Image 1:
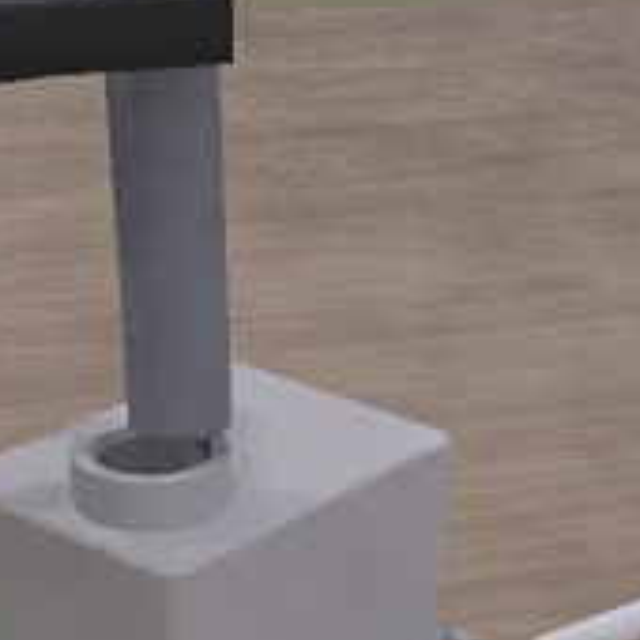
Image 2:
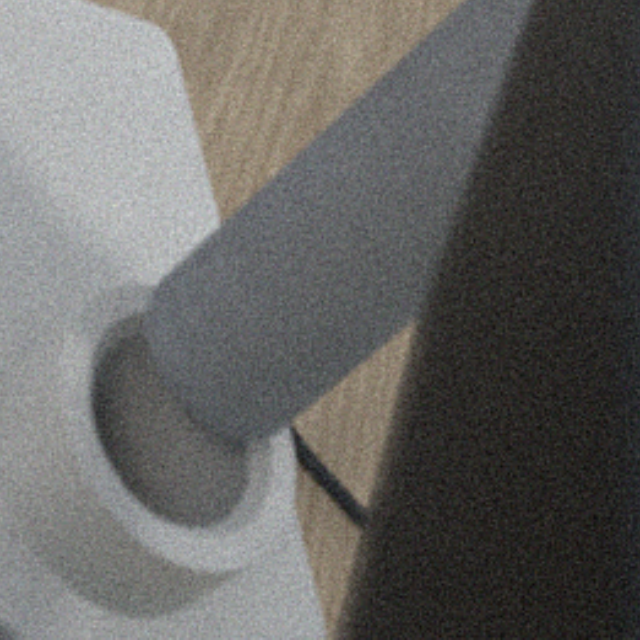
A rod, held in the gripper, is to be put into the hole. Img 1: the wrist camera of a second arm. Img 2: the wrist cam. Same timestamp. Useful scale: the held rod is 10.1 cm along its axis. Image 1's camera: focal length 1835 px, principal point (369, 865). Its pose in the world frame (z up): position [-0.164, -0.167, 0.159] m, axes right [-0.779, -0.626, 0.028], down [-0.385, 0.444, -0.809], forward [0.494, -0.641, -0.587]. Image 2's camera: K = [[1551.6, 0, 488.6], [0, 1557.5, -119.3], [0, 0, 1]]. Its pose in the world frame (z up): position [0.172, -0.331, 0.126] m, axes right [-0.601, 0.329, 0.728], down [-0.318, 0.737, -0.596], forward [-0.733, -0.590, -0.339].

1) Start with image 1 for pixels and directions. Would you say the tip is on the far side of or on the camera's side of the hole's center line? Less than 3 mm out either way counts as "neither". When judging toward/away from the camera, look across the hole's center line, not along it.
neither
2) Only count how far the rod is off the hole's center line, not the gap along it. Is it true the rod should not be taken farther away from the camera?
Yes
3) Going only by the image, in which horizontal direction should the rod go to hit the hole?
Leftward
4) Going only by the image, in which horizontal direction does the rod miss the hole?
Rightward
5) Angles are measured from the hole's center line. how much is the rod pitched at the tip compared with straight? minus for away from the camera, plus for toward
+4°
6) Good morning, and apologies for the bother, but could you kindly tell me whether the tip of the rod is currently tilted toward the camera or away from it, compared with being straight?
Toward
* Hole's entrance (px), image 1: (150, 449)
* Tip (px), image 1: (180, 430)
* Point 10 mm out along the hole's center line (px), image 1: (147, 397)
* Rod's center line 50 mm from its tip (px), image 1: (166, 141)
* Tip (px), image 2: (215, 359)
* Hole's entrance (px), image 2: (184, 420)
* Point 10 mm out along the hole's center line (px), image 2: (253, 369)
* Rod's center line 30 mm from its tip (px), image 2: (413, 186)
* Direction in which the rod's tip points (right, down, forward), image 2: [-0.68, 0.64, 0.36]
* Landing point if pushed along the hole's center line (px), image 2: (195, 374)
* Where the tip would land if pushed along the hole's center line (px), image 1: (181, 445)
